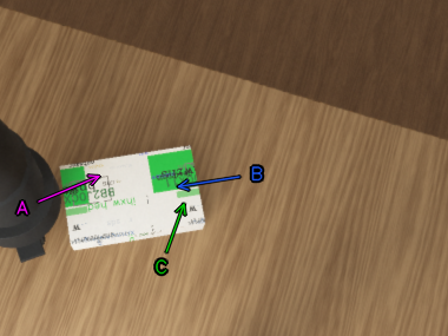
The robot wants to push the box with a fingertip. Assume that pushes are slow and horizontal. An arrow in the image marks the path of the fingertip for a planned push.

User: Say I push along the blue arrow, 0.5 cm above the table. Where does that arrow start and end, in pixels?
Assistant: From [239, 176] to [178, 186]

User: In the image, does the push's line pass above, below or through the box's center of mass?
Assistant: Through it

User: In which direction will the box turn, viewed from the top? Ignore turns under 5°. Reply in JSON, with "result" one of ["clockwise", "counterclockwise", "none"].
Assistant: {"result": "none"}
